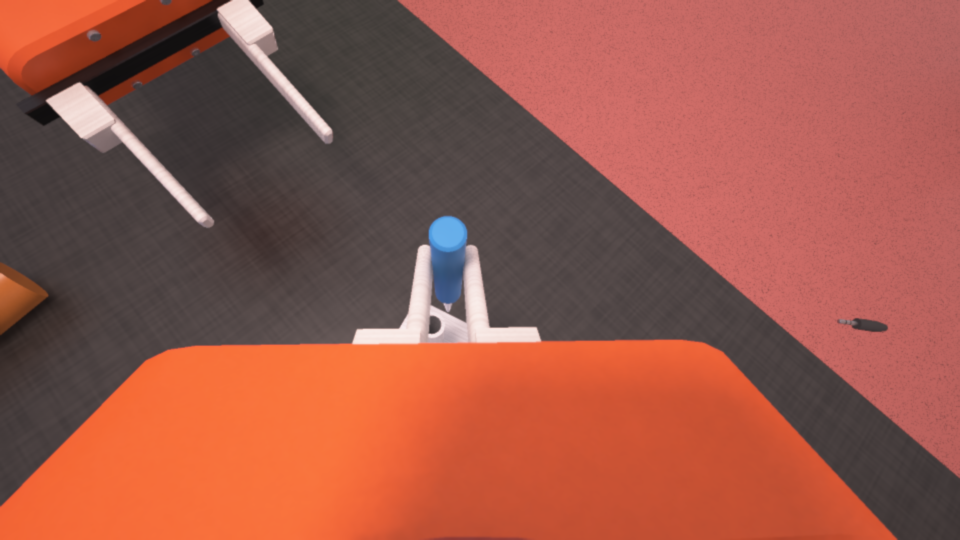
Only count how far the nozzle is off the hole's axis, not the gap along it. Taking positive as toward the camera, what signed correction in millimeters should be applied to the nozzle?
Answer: +4.9 mm
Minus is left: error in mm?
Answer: 8.3 mm
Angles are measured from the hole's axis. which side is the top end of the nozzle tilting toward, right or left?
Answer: left
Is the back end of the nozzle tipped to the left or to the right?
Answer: left
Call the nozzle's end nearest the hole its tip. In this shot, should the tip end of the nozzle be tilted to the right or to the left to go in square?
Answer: It should be tilted to the left.
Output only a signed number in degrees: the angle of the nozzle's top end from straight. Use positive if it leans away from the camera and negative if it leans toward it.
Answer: -6
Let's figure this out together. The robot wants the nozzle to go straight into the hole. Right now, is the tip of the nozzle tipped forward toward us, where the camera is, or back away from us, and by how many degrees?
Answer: Back away from us, 6 degrees.
